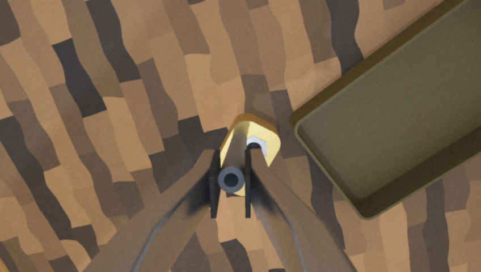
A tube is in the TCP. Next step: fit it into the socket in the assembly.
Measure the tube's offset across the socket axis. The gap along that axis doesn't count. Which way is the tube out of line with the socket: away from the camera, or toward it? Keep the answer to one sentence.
It is out of line toward the camera.
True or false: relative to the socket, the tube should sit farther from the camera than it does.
True
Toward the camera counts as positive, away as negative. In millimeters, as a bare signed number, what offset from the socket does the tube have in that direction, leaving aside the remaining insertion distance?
11
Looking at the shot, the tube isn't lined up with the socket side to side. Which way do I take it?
Right
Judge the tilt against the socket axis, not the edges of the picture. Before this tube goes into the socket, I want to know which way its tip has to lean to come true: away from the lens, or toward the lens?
Toward the lens
